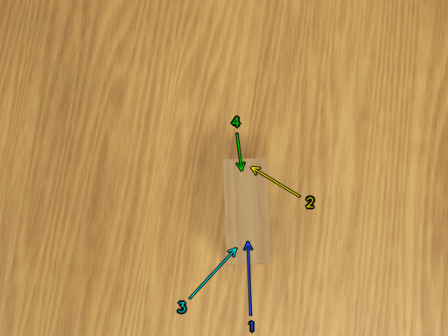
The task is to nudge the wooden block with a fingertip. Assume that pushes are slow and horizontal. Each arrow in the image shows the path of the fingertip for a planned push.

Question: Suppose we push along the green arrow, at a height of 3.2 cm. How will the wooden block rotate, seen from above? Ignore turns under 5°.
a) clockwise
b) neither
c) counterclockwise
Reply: b
